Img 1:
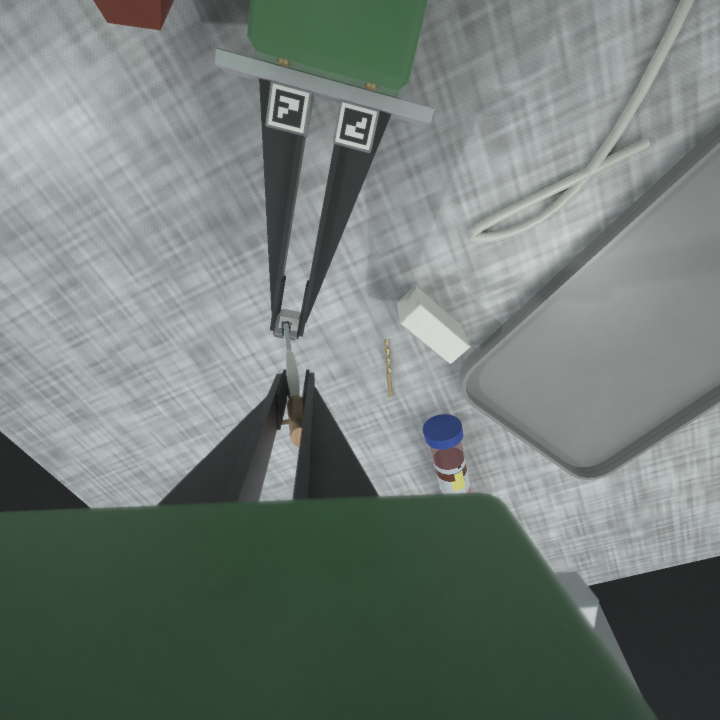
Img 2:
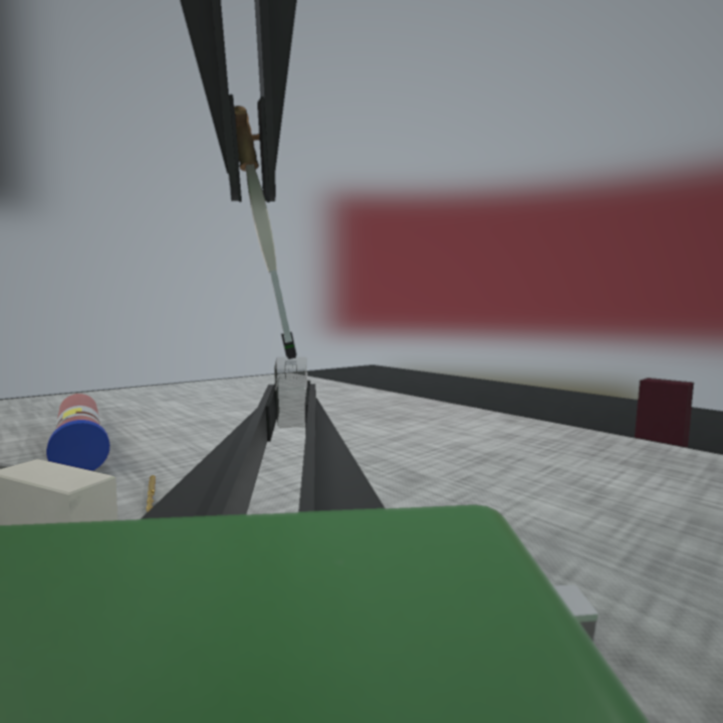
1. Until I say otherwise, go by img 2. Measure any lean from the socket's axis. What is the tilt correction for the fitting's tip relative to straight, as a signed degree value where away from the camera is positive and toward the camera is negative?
+16.1°
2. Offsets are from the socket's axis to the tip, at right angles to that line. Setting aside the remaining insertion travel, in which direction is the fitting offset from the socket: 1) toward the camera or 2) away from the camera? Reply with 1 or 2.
1
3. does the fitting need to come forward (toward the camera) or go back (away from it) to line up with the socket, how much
back, 3 mm
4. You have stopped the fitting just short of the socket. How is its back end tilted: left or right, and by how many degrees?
Left, 9.8°
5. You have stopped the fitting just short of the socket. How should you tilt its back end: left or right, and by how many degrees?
Right, 9.8°
